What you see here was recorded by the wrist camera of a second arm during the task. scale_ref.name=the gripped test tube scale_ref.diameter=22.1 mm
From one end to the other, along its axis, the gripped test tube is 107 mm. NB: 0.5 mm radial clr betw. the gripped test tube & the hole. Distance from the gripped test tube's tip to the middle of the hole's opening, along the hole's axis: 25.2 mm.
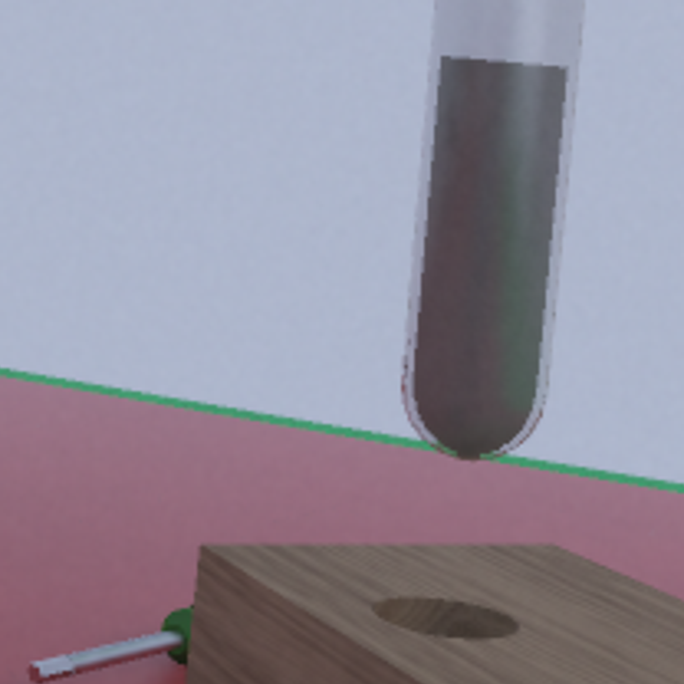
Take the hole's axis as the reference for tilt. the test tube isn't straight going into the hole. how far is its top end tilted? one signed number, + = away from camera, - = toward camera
-3.7°
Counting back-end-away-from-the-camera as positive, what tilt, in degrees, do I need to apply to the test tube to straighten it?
3.7 degrees
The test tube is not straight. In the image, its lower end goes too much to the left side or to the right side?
right
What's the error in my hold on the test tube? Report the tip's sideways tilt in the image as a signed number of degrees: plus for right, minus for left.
2.3°
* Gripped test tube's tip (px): (468, 457)
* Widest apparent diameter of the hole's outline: 149 px
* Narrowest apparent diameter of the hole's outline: 37 px
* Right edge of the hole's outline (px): (519, 627)
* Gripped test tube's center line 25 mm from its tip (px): (483, 294)
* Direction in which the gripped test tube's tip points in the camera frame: [-0.09, 0.98, 0.18]
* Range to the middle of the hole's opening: 27.1 cm
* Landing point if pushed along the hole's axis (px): (446, 617)
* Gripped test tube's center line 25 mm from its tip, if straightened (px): (490, 294)
